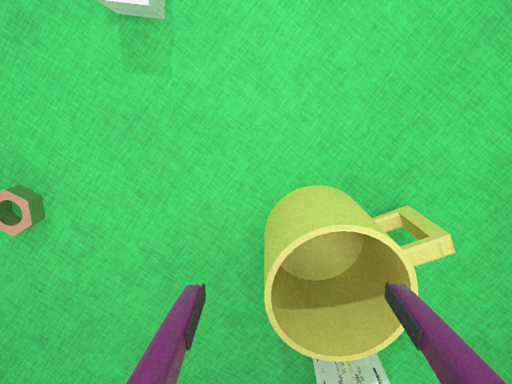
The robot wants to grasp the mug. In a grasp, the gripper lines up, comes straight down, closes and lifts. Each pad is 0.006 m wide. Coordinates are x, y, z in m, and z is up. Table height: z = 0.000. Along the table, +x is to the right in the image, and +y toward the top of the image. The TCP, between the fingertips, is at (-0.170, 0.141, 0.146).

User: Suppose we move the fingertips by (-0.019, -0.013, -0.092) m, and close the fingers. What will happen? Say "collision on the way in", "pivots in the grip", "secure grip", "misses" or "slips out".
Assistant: secure grip

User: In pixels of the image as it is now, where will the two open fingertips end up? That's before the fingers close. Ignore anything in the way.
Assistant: (201, 233) and (303, 232)

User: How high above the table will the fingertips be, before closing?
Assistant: 0.054 m

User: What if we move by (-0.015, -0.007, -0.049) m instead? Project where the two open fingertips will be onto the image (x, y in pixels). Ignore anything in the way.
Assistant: (193, 253) and (320, 252)

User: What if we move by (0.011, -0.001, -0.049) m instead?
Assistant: (244, 242) and (374, 241)
